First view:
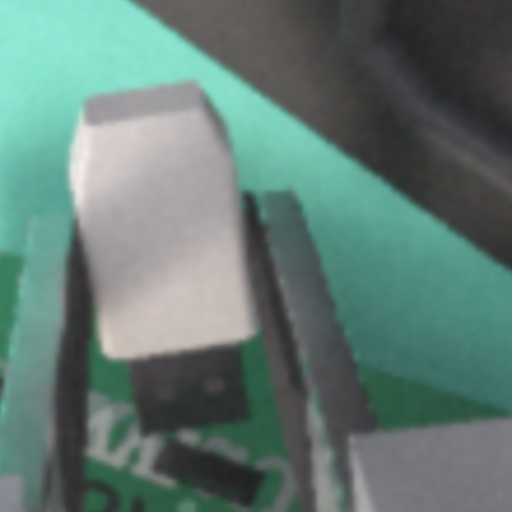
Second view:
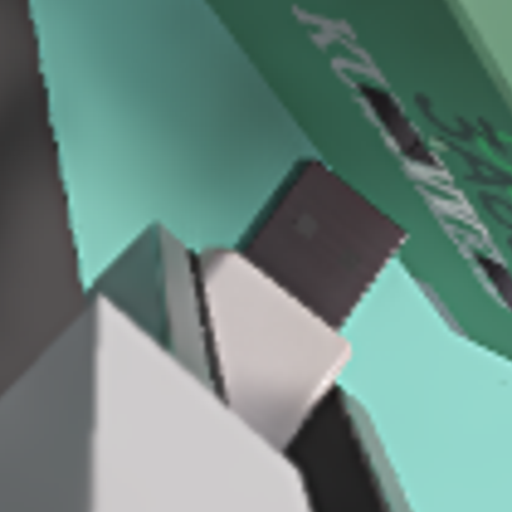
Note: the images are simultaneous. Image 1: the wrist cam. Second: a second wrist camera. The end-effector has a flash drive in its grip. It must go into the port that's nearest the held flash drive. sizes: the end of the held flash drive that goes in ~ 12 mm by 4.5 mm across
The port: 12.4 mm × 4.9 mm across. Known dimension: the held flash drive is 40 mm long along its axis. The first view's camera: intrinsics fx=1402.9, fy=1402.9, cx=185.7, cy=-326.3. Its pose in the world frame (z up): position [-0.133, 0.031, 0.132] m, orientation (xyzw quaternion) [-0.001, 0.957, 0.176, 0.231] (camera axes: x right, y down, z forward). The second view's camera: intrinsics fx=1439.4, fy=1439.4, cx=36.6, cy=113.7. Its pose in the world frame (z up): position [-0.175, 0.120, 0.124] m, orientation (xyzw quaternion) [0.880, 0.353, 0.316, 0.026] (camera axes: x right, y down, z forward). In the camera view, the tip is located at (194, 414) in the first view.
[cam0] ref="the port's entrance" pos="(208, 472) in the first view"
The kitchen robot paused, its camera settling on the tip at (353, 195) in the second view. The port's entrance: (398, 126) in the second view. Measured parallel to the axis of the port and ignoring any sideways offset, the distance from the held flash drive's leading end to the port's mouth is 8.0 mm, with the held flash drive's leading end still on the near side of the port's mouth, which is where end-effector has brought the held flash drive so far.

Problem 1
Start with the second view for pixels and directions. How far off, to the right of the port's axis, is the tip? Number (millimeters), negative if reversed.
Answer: 0.7
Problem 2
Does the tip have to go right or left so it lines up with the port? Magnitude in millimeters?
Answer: Left, 0.7 mm
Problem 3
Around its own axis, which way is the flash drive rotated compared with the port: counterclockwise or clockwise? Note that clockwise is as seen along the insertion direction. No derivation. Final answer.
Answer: Counterclockwise
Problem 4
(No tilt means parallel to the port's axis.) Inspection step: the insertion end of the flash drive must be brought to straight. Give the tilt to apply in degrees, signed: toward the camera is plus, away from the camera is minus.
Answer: -3°
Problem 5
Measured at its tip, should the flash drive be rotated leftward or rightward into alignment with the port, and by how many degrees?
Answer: Rightward, 2°
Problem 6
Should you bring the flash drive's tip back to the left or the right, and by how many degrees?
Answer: The right, 2°
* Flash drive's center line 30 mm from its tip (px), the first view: (156, 185)
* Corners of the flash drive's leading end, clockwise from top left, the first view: (139, 406), (246, 389), (251, 422), (140, 440)
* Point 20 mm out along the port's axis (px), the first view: (194, 330)
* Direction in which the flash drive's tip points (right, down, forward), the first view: [0.13, 0.94, 0.31]
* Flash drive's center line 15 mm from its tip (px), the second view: (262, 320)
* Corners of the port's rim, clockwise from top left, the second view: (353, 80), (391, 93), (443, 171), (405, 156)
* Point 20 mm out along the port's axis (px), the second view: (272, 285)
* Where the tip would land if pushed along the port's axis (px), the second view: (402, 132)
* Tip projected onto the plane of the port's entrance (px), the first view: (200, 469)
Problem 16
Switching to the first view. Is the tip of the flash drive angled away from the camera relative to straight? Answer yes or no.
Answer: no
